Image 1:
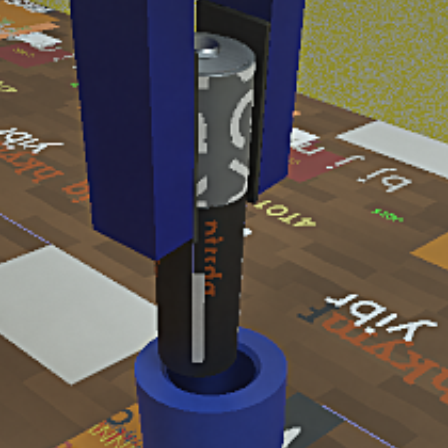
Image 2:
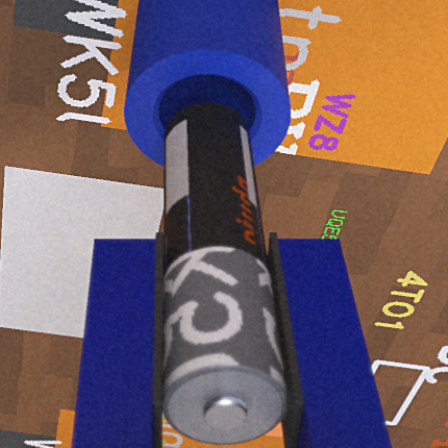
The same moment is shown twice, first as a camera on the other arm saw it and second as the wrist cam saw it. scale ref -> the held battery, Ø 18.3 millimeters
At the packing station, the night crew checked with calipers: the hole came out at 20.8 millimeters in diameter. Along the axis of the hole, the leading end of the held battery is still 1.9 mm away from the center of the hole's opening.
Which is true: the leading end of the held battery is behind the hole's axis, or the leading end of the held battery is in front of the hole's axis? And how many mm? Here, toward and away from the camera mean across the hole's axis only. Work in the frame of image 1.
2.4 mm behind
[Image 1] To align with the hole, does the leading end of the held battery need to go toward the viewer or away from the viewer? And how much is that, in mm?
2.4 mm toward
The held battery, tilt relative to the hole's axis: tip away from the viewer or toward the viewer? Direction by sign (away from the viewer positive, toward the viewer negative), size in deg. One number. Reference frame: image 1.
5
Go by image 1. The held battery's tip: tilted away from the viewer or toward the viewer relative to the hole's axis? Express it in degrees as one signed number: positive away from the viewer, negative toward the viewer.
5
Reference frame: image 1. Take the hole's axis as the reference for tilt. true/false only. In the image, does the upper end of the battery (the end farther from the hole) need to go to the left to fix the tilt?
true
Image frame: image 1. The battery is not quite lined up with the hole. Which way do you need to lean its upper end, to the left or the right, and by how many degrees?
To the left, 3°
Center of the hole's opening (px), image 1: [211, 365]
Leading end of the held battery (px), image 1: [197, 352]
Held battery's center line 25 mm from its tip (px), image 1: [198, 258]
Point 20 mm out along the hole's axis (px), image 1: [209, 287]
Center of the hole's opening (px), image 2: [207, 116]
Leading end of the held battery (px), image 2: [206, 136]
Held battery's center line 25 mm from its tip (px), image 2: [212, 217]
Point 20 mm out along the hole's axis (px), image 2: [206, 185]
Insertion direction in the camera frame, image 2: [0.04, -0.59, 0.81]
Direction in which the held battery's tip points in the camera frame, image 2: [0.00, -0.51, 0.86]
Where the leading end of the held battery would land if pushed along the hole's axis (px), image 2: [206, 130]
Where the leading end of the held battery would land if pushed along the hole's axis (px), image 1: [198, 359]
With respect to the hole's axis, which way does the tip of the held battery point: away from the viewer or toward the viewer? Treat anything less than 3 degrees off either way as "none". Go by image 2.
Away
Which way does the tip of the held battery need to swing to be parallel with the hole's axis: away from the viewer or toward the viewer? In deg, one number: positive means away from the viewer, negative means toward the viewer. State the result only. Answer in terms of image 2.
-5
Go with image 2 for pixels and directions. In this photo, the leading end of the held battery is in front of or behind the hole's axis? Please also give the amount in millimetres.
3.9 mm behind
